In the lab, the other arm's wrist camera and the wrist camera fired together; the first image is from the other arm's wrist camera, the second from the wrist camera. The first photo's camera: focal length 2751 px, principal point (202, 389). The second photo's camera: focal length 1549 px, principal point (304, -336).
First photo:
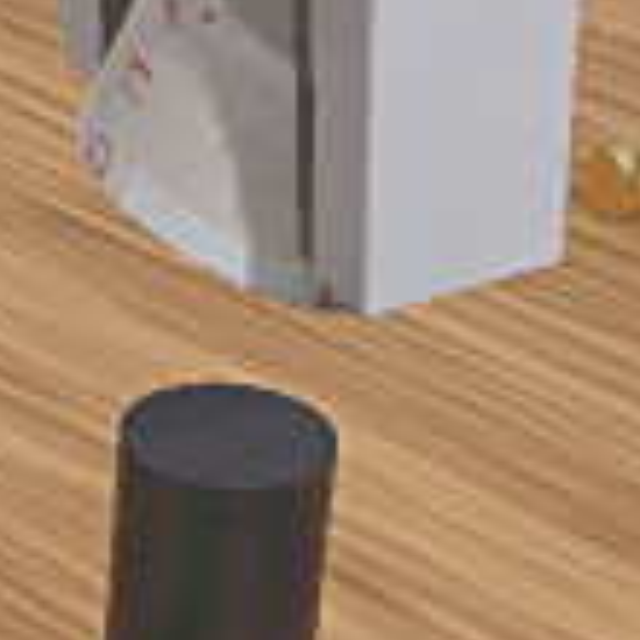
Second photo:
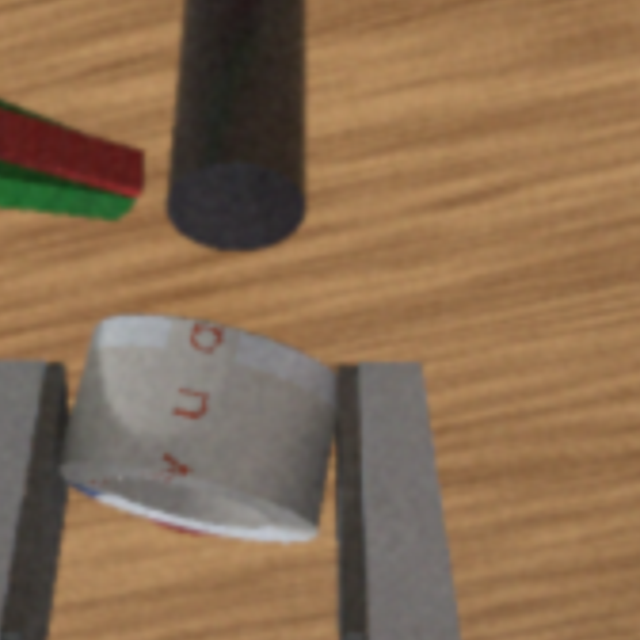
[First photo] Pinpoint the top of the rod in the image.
(228, 433)

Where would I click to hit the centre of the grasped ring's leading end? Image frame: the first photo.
(247, 204)

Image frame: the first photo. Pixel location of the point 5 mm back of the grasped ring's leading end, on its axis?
(286, 130)

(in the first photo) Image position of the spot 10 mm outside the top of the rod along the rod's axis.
(242, 280)

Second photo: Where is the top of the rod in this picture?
(236, 208)

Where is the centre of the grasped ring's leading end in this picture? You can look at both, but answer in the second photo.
(218, 357)

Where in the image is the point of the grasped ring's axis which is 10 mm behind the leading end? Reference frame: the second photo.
(189, 488)

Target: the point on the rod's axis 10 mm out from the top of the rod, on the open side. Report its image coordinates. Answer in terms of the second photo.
(231, 306)

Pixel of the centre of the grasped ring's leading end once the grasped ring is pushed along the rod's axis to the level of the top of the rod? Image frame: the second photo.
(225, 204)

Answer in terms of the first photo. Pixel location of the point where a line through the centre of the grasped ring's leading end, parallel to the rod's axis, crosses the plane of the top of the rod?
(226, 442)

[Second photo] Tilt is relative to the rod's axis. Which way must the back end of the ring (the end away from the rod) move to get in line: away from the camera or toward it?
Toward it

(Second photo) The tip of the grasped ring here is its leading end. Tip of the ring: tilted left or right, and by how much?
Right by 10.3°

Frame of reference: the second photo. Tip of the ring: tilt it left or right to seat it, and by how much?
Left by 10.3°
